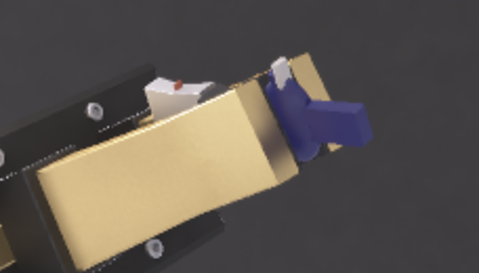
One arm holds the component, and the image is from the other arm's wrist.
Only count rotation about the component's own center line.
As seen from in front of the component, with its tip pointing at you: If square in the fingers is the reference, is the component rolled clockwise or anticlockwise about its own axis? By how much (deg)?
Anticlockwise, 9°
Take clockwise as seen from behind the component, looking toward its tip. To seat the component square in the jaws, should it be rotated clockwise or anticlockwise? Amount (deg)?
Anticlockwise, 9°
